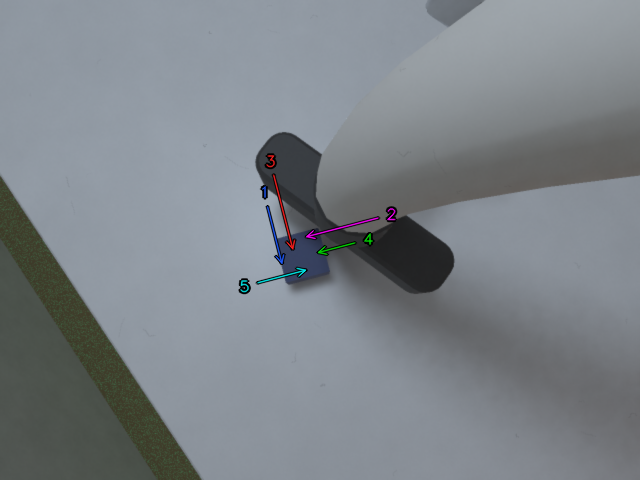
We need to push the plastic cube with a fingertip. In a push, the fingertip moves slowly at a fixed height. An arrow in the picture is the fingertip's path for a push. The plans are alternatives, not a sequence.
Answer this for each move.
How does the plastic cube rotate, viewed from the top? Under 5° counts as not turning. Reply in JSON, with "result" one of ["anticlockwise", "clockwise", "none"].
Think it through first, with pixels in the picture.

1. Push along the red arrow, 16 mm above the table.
Center of mass: [303, 257]
Path: [273, 174] to [292, 248]
Looking along the push, its line passes 6 mm right of the center of mass.
Pushing on the right turns it counterclockwise.
Answer: {"result": "anticlockwise"}

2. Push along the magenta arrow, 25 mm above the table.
Center of mass: [303, 257]
Path: [378, 218] to [306, 236]
Looking along the push, its line passes 13 mm right of the center of mass.
Pushing on the right turns it counterclockwise.
Answer: {"result": "anticlockwise"}
